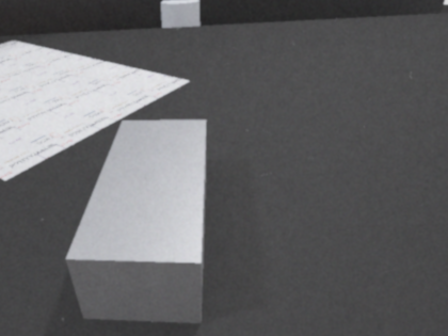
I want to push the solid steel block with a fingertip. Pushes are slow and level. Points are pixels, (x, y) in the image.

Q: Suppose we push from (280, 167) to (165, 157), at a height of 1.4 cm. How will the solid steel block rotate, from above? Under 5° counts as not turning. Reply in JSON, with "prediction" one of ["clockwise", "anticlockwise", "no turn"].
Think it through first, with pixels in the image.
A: In the image, it goes mostly left.
The center of mass is at (154, 203). Projected to the push's height, it's at (155, 209).
The push's line passes above the center of mass.
Pushing left, above the center of mass, turns it counterclockwise.
Answer: {"prediction": "anticlockwise"}
